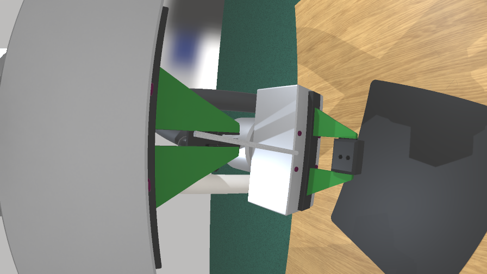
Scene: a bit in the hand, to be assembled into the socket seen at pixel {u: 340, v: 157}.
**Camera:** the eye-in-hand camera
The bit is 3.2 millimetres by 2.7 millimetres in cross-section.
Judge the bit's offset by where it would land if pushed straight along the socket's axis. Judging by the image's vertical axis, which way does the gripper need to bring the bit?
Down
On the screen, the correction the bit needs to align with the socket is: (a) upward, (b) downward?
(b) downward
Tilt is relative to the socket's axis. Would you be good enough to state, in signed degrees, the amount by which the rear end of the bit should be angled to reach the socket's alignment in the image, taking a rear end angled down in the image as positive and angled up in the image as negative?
+6.1°
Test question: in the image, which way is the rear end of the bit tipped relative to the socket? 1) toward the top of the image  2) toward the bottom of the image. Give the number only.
1
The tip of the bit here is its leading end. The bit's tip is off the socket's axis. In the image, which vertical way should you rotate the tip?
Up
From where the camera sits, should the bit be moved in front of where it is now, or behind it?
behind
